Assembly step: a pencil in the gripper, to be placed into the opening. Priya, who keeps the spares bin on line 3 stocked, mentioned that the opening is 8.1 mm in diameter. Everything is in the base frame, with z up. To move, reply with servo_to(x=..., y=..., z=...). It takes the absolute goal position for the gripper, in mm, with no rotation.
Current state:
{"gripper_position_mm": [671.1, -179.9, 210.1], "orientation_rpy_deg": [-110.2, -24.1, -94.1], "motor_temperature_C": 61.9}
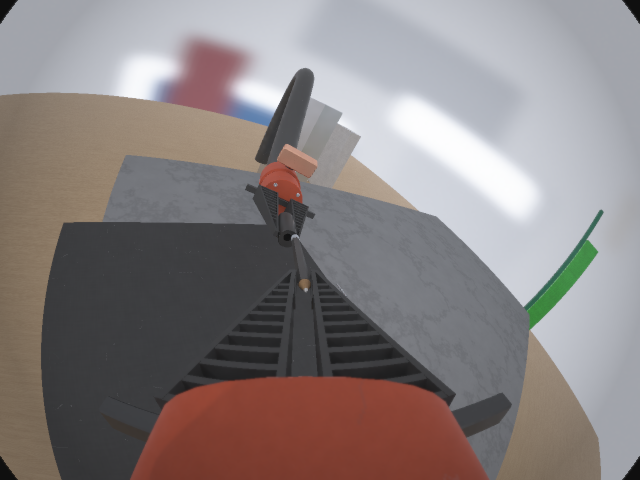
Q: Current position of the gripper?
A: [671.1, -179.9, 210.1]
